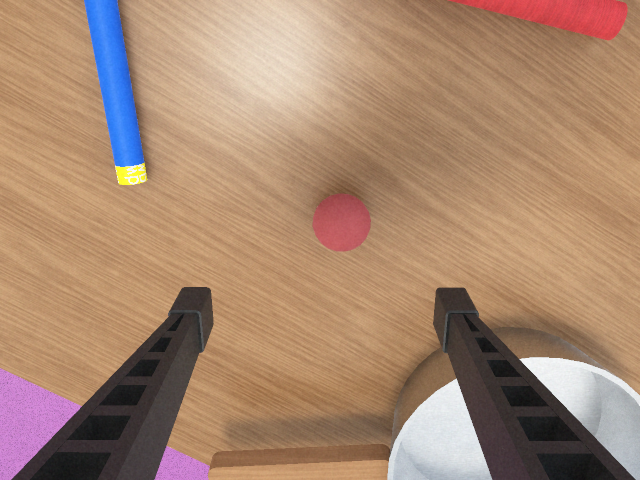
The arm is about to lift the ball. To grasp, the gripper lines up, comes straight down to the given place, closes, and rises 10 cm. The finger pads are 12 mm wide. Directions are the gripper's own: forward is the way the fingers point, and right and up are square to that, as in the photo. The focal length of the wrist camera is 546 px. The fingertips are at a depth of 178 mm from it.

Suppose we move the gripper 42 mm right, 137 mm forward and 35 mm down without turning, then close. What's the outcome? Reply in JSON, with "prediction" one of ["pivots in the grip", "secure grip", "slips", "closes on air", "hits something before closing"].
{"prediction": "hits something before closing"}

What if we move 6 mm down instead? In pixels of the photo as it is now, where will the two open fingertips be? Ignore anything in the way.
(214, 323) and (432, 323)
